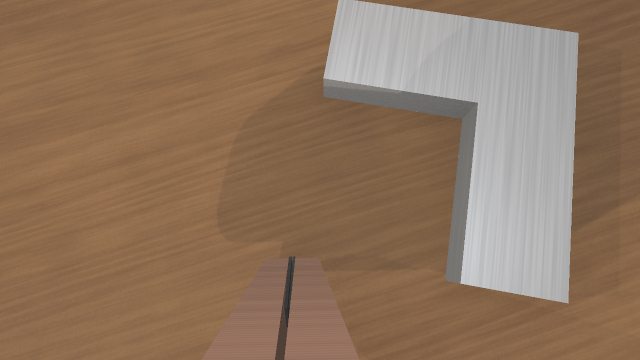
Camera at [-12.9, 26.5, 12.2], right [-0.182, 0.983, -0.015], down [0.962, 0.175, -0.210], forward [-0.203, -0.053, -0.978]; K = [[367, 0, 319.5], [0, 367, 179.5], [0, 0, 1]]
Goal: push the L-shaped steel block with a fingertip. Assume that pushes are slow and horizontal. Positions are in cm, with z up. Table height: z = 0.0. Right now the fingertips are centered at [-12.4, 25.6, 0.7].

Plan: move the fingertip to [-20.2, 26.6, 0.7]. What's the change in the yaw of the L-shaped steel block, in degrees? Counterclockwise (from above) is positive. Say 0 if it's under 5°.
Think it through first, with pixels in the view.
The push goes from [293, 266] to [366, 45].
In the view, it goes mostly up.
The center of mass is at [470, 119].
The push's line passes left of the center of mass.
Pushing up, left of the center of mass, turns it clockwise.
Answer: -21
